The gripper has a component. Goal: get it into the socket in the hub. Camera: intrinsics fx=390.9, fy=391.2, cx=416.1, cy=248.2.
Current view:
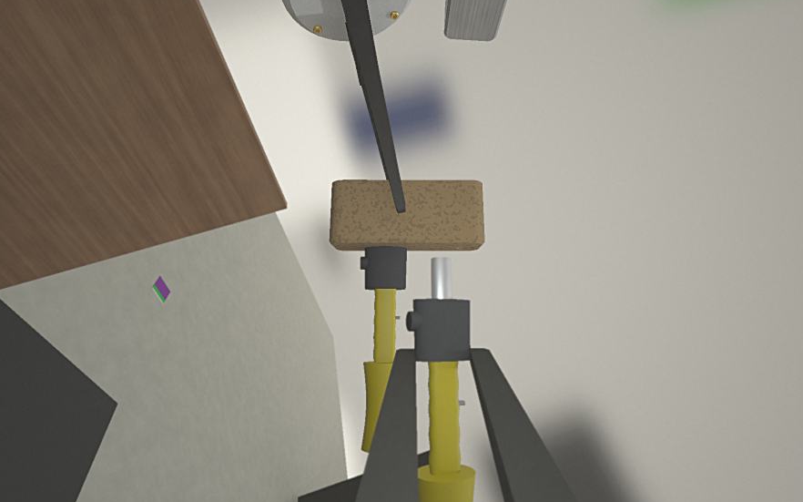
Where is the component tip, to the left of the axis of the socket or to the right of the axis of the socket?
Left
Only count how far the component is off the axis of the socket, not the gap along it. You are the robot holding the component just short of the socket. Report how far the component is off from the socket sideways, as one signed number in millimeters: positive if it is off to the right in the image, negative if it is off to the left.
-9.0 mm
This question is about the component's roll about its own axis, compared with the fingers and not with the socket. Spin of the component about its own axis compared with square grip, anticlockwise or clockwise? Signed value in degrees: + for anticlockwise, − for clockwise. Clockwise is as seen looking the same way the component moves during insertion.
-19
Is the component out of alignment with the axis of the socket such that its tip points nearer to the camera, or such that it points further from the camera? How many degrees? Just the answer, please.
0°
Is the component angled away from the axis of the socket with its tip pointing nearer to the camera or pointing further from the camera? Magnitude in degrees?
0°
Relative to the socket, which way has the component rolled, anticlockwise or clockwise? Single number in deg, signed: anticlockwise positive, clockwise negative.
-19
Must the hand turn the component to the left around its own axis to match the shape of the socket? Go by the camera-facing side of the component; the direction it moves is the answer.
Yes
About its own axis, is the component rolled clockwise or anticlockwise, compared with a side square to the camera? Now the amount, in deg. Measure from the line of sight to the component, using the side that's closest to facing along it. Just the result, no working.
Clockwise, 24°
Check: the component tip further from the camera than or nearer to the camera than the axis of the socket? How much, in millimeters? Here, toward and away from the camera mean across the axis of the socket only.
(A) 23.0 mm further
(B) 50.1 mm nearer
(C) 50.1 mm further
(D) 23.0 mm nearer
B
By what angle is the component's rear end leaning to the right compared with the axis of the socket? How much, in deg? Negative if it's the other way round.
0
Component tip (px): (441, 258)
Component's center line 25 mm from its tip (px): (442, 338)
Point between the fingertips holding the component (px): (442, 352)
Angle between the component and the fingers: 62°
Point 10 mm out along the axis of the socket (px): (465, 270)
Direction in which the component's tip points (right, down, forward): [0.00, -0.98, 0.21]
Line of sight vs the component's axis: 79°
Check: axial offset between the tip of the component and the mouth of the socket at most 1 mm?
No
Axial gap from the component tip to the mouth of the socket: 14.1 mm
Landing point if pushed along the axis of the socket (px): (440, 216)
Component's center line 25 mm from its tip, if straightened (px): (442, 338)
